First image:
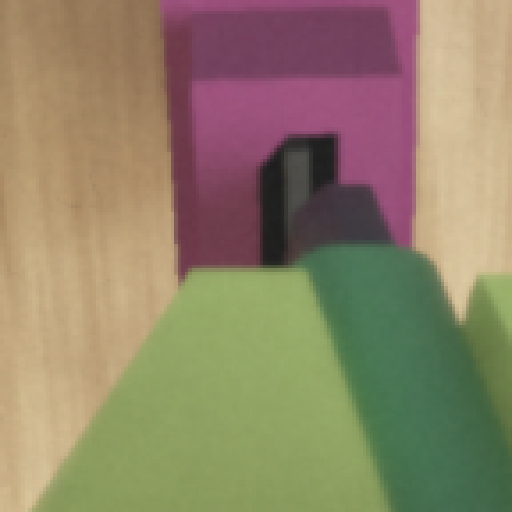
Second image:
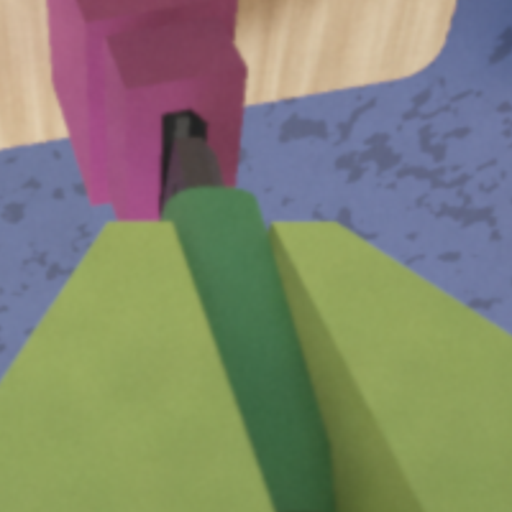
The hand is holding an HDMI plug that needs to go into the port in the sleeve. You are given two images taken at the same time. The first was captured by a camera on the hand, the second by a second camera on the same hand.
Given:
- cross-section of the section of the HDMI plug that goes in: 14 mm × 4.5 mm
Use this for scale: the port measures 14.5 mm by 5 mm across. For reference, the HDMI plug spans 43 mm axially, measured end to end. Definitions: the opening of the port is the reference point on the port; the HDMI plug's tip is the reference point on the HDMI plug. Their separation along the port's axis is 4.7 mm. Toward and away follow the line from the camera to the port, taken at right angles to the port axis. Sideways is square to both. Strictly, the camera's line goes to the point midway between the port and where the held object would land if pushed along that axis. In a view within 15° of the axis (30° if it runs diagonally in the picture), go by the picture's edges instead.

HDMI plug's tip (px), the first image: [319, 283]
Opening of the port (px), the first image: [299, 236]
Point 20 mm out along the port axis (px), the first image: [312, 434]
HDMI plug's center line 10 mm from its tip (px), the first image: [349, 380]
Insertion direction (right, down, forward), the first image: [0.13, -0.62, 0.78]
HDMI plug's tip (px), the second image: [185, 190]
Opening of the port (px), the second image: [182, 163]
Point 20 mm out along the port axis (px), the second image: [240, 295]
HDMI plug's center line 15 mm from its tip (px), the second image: [209, 294]
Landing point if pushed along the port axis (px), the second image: [173, 162]
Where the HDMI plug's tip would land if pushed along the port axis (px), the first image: [315, 241]

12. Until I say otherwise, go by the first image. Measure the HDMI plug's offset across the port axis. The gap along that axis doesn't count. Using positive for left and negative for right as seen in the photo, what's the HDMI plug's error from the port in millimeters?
-1.0 mm

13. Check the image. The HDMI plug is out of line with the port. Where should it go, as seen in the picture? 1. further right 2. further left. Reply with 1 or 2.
2

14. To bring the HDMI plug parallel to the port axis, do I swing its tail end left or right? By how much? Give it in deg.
7° left

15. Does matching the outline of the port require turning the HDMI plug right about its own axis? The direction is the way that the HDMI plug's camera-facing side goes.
No

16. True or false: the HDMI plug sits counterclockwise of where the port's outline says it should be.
False.

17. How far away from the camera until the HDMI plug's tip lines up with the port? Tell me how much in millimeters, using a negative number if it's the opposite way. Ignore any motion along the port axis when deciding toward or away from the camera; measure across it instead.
-0.5
